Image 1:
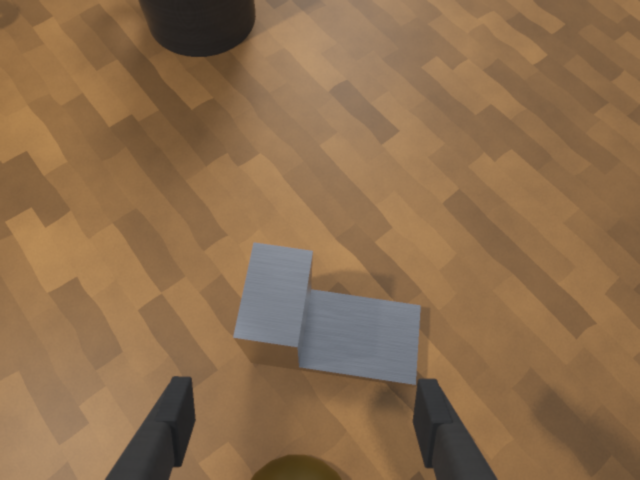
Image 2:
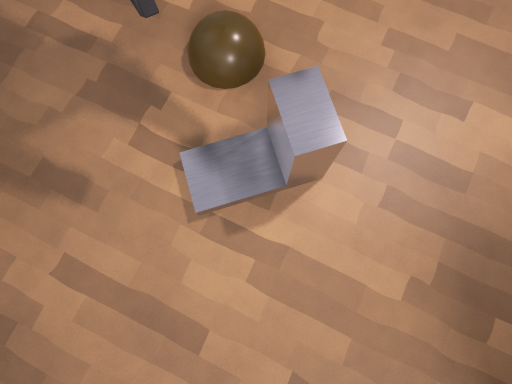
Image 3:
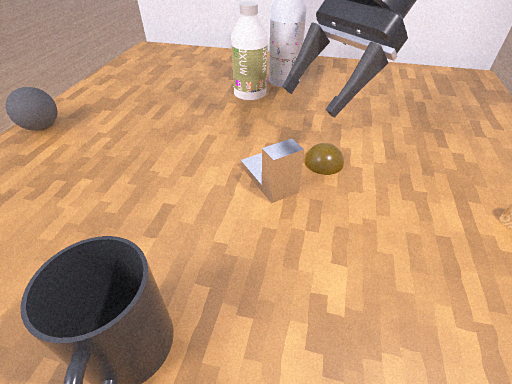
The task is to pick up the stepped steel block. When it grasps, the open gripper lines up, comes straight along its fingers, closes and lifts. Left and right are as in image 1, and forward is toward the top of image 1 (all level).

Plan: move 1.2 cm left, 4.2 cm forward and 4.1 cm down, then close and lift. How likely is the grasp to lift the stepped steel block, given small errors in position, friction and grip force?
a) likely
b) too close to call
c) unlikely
b

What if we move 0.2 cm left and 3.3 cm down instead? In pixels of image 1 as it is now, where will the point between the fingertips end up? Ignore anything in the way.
(298, 406)

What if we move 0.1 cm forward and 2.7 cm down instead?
(305, 403)
